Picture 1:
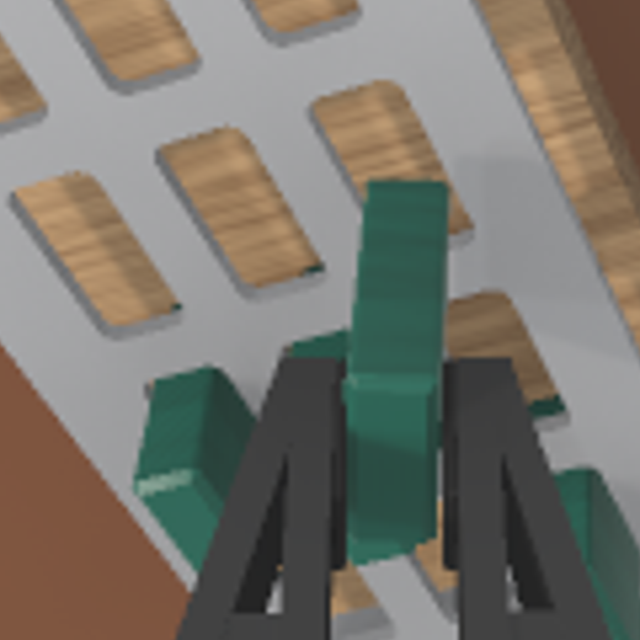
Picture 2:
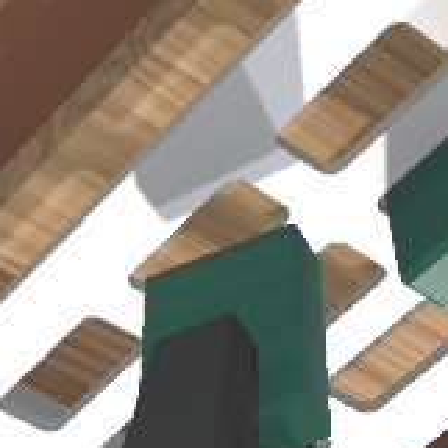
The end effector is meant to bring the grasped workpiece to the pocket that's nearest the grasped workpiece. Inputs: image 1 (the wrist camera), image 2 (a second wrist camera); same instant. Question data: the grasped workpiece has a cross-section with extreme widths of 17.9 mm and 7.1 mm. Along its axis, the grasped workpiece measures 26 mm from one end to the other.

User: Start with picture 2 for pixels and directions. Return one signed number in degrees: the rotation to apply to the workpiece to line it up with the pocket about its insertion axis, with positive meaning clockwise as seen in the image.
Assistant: -23
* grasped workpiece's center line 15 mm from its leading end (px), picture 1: (398, 373)
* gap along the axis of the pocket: 7 mm
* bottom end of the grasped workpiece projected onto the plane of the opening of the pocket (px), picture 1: (411, 206)
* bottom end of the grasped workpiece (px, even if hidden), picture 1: (407, 255)
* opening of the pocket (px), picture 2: (208, 247)
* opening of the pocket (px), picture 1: (393, 174)
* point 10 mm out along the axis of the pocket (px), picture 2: (211, 309)
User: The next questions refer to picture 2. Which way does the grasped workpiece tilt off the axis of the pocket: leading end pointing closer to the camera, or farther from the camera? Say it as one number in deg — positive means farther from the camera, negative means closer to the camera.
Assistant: 0
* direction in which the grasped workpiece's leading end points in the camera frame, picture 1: [0.00, -0.63, 0.77]
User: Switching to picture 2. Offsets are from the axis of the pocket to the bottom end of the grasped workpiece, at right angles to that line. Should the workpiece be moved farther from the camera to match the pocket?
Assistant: Yes
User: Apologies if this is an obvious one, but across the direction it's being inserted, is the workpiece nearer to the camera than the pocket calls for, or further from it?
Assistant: nearer
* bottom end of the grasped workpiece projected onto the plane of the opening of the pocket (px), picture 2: (229, 226)
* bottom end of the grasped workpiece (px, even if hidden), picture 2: (232, 266)
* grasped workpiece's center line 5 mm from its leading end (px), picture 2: (232, 298)
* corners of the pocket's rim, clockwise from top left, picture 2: (121, 282), (234, 173), (297, 212), (183, 316)
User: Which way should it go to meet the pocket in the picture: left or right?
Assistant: Left
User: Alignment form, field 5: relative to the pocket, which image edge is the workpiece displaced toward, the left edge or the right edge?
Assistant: Right edge
